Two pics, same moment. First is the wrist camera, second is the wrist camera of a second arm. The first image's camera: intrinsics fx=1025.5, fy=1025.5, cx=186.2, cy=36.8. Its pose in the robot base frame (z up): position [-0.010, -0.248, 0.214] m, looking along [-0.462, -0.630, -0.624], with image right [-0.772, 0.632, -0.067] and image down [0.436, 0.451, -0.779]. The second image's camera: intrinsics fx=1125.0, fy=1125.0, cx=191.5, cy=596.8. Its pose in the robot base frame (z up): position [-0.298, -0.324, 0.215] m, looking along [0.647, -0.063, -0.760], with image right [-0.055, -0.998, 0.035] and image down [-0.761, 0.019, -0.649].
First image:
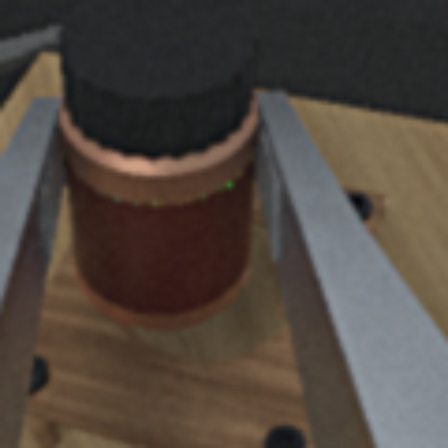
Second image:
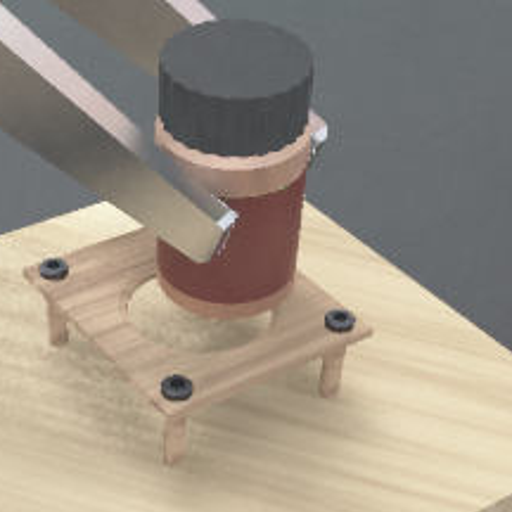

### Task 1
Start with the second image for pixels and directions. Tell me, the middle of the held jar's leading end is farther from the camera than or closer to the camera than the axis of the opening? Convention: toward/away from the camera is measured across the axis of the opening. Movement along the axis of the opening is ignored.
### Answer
farther
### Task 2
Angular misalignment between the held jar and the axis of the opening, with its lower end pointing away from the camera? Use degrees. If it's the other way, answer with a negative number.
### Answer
4
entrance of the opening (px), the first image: (208, 277)
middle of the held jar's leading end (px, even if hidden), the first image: (162, 265)
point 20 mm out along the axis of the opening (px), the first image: (202, 203)
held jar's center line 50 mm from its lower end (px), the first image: (157, 48)
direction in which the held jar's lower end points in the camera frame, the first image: [0.00, 0.80, 0.60]
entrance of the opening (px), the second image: (199, 304)
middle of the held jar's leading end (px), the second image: (225, 280)
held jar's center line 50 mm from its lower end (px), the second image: (236, 70)
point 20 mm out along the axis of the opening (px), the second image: (203, 225)
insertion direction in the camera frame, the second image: [-0.04, 0.65, 0.76]
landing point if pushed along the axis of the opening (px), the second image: (224, 289)
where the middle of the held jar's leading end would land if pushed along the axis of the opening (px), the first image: (163, 274)
